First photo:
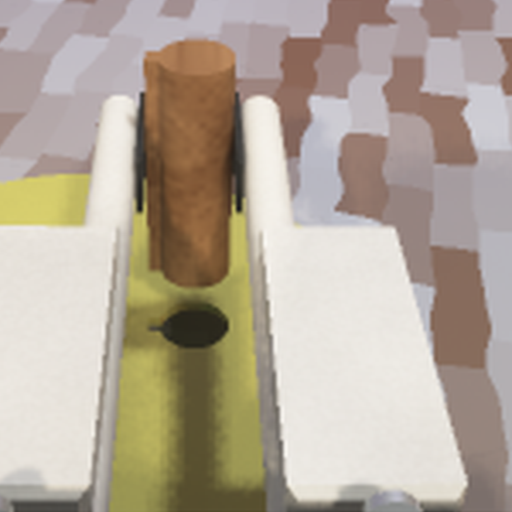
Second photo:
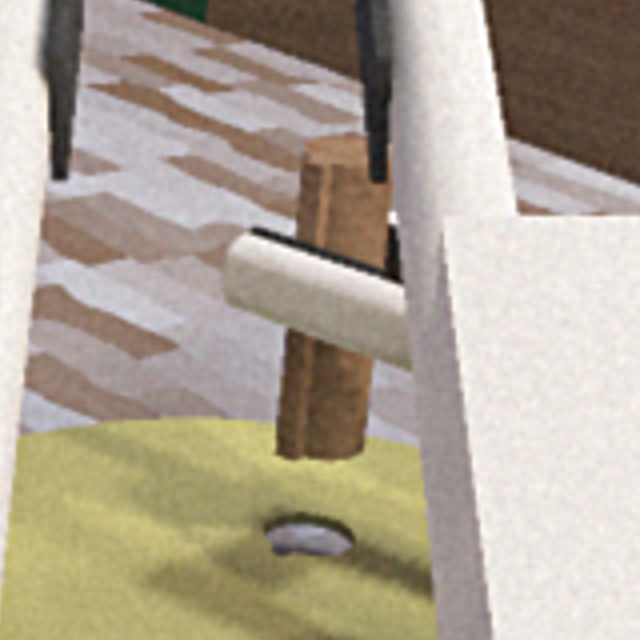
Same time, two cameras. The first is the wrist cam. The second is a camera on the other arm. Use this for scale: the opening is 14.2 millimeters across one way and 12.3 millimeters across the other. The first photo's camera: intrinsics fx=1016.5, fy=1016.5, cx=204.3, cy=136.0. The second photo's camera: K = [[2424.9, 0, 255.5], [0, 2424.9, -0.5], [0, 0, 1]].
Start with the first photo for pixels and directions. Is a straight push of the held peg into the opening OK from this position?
Yes. It's lined up and straight, so slide it straight in.
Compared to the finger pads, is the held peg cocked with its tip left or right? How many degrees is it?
0 degrees
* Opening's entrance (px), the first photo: [194, 324]
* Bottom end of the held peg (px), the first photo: [194, 266]
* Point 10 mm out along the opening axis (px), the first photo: [194, 280]
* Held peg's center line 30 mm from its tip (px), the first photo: [196, 112]
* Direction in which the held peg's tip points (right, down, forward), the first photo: [-0.01, 0.85, 0.52]
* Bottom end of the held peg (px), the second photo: [319, 441]
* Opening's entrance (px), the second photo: [309, 533]
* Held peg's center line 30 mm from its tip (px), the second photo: [342, 223]
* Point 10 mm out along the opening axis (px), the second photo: [316, 463]
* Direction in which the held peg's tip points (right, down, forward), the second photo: [-0.09, 0.97, 0.24]
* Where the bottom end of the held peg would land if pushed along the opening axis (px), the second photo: [310, 534]
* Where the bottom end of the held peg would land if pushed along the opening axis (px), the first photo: [194, 325]
